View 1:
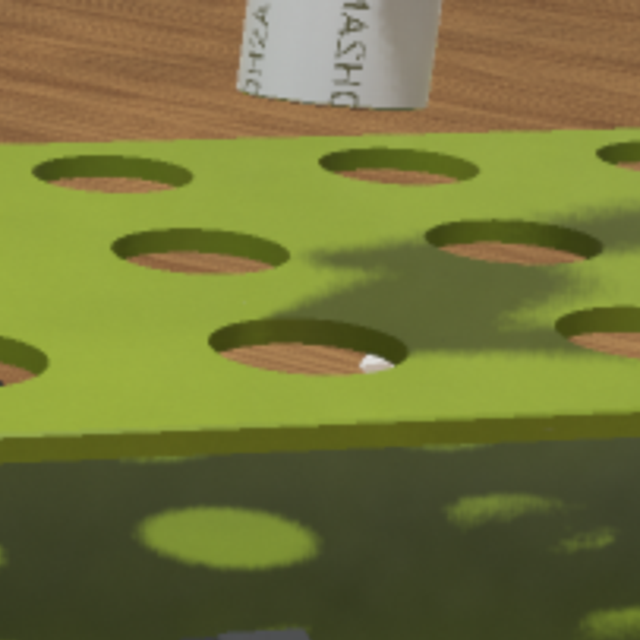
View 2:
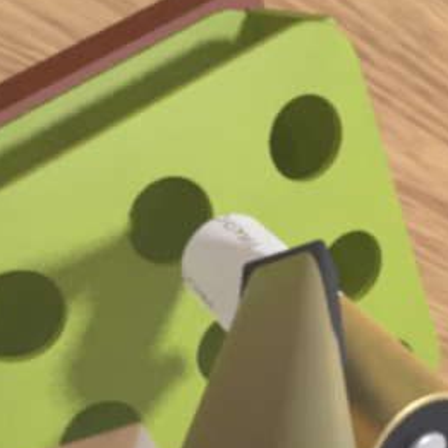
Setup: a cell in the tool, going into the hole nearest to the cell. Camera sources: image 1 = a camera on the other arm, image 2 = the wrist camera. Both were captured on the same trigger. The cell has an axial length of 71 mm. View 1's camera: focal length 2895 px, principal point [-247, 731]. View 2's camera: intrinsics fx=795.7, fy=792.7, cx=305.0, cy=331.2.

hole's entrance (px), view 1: [308, 345]
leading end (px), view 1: [331, 100]
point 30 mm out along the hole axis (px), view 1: [332, 82]
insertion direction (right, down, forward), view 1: [-0.01, 0.91, 0.41]
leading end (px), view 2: [225, 258]
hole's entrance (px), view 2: [171, 222]
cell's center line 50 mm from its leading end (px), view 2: [352, 381]
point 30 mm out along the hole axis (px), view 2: [230, 258]
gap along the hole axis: 28 mm
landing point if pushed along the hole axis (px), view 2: [171, 224]
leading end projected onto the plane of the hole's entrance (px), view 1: [308, 344]

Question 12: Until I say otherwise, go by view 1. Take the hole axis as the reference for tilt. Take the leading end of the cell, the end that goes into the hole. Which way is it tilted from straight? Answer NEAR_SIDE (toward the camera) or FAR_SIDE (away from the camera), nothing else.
NEAR_SIDE

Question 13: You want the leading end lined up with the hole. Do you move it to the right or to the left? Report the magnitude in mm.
0 mm

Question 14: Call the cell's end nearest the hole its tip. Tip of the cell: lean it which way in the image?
Right

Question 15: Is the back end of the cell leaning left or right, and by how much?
Right, 2°
